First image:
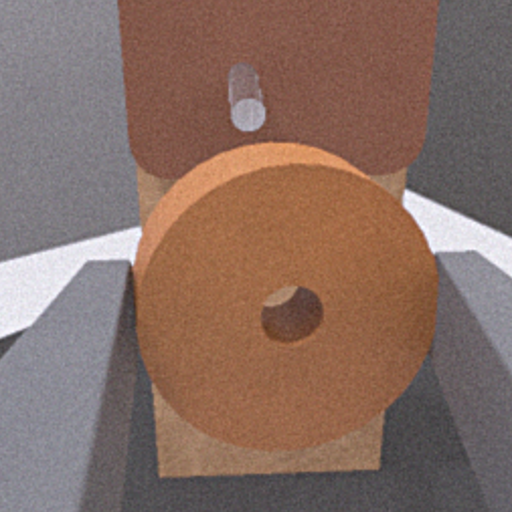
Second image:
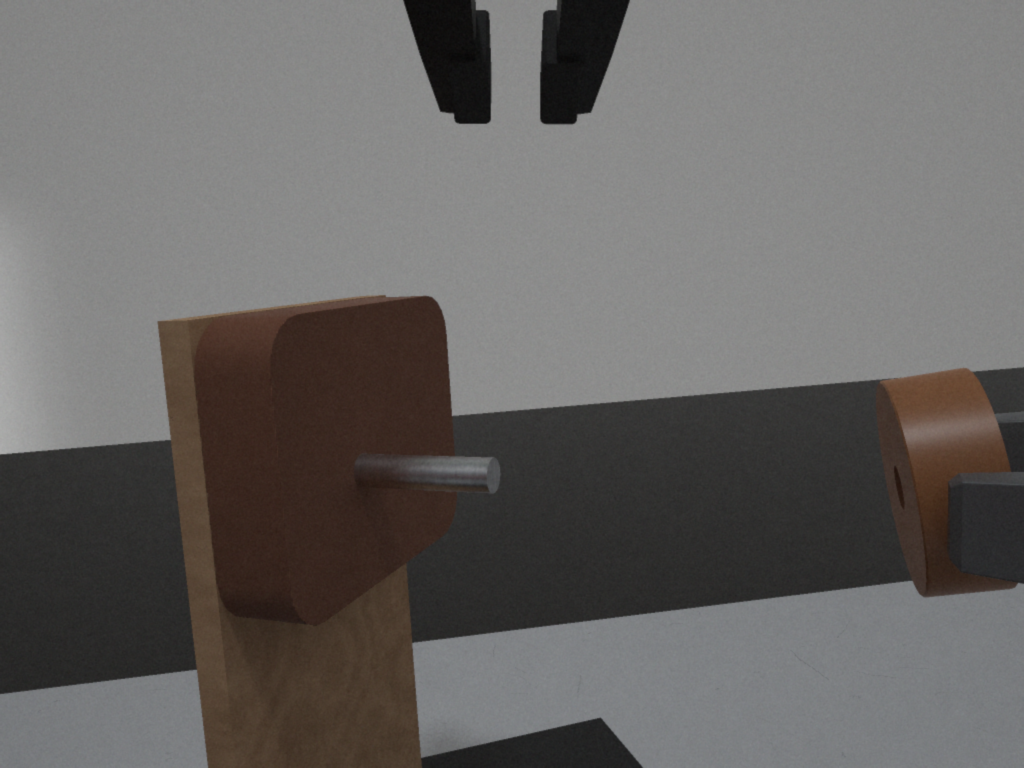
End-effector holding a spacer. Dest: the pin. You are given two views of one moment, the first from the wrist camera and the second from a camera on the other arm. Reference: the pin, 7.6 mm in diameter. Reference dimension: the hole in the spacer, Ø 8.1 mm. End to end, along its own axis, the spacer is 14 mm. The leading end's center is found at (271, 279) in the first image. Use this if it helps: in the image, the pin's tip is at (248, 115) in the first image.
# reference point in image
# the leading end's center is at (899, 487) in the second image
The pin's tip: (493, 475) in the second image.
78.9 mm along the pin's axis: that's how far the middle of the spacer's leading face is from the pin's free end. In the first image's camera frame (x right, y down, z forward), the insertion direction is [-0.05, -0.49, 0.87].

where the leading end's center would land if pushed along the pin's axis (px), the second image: (492, 472)
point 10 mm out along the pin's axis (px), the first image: (250, 129)
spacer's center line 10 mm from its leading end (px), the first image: (285, 304)
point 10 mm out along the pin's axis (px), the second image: (538, 477)
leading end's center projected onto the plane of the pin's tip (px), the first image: (246, 111)
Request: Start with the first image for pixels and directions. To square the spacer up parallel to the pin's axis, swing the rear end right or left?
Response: left
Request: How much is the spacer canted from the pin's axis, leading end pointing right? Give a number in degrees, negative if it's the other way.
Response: -8.0
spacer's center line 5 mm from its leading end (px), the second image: (929, 483)
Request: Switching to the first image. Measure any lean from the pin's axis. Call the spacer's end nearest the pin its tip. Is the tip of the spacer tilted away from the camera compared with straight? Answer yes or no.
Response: yes
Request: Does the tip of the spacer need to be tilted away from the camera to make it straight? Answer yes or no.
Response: no
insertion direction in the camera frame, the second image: [-0.93, 0.00, 0.36]
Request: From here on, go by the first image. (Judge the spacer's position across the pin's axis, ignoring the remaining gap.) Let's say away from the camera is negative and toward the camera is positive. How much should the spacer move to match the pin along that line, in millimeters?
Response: -0.9 mm
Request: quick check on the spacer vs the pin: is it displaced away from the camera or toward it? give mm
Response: toward the camera, 0.9 mm
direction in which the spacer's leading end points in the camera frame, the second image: [-0.95, 0.17, 0.27]
